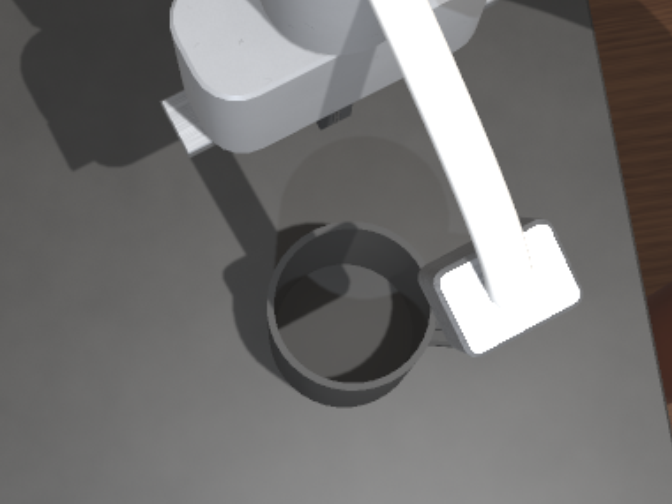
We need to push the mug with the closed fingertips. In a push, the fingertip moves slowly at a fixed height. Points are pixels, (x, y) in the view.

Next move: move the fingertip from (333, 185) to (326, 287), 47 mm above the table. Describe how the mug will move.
It slides, and turns counterclockwise by about 25° (seen from above).
